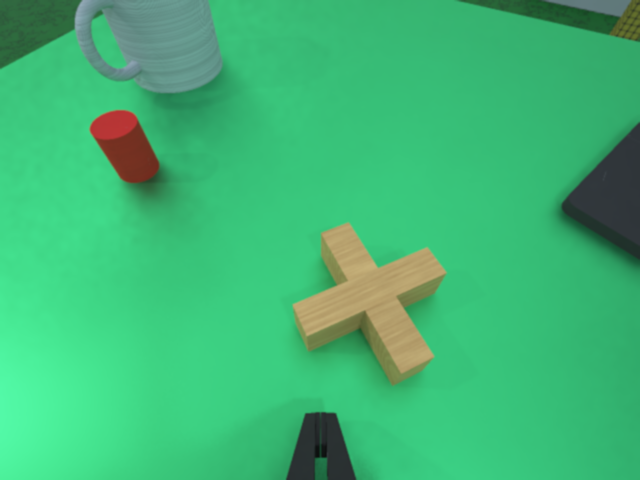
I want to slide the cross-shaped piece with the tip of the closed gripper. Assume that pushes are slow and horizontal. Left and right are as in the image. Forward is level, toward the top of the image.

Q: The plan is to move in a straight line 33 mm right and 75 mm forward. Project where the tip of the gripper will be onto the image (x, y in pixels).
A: (378, 272)

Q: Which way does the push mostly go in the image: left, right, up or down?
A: up

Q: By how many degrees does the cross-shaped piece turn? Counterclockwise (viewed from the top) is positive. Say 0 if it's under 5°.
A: 0
